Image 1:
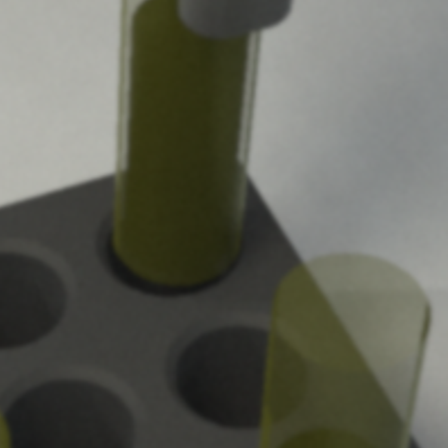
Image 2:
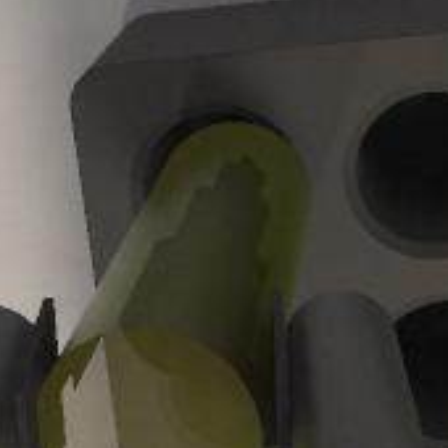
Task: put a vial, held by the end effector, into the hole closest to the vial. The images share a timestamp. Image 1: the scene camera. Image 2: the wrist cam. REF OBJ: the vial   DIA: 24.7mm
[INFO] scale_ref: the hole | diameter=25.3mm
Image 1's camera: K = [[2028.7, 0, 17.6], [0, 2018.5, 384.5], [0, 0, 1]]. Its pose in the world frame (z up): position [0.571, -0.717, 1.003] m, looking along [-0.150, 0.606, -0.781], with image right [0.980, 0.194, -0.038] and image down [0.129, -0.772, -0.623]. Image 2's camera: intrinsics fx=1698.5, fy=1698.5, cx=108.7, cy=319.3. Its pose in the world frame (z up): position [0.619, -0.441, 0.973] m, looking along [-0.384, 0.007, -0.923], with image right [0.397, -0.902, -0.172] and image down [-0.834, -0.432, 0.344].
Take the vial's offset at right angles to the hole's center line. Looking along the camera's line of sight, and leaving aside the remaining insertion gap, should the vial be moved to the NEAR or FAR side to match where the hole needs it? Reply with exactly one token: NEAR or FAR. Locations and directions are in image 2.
FAR
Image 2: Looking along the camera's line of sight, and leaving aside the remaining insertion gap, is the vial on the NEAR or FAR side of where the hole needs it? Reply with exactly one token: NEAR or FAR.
NEAR
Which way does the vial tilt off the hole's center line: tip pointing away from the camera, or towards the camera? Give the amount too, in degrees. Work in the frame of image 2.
Away, 1°
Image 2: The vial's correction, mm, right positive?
-3 mm
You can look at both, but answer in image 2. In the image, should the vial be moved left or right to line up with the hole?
Left
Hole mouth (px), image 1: (169, 242)
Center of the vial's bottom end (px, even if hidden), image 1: (176, 241)
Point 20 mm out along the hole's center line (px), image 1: (171, 171)
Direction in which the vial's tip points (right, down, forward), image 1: [0.02, 0.62, 0.78]
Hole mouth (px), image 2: (217, 190)
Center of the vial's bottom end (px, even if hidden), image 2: (236, 195)
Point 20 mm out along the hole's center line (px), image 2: (202, 226)
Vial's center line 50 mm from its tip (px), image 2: (200, 291)
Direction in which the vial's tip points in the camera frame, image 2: [0.16, -0.33, 0.93]
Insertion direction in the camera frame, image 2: [0.17, -0.34, 0.92]
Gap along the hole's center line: 4 mm
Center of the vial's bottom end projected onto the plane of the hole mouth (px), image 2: (238, 188)
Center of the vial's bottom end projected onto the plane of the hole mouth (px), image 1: (176, 254)
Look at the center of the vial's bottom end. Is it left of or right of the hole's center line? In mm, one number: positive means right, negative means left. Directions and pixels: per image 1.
+1
